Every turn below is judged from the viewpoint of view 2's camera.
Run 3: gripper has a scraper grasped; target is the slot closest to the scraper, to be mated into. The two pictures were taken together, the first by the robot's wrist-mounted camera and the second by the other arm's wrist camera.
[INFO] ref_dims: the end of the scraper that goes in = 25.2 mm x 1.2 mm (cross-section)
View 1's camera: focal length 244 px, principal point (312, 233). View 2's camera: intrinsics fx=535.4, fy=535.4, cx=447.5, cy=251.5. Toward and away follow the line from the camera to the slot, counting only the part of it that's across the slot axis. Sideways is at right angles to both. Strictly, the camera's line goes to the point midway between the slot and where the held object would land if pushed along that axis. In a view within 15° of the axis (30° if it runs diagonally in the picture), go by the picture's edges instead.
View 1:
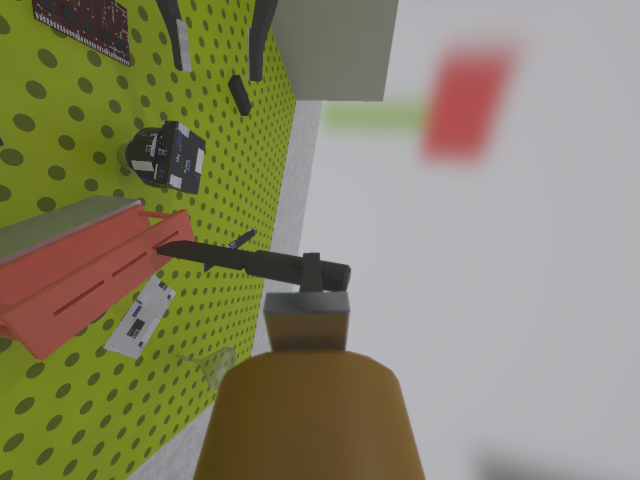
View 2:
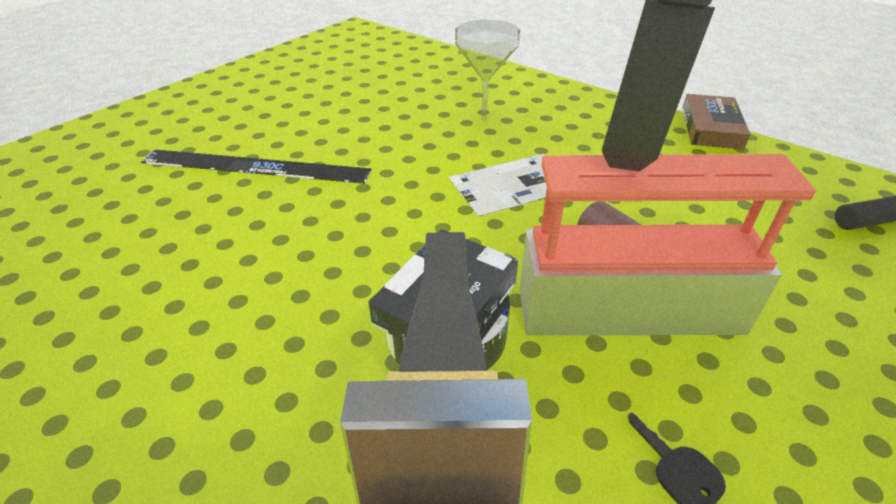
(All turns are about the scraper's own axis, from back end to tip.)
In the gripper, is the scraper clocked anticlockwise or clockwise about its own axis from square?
Clockwise
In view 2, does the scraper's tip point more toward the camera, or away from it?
Away
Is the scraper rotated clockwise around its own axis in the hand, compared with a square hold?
Yes
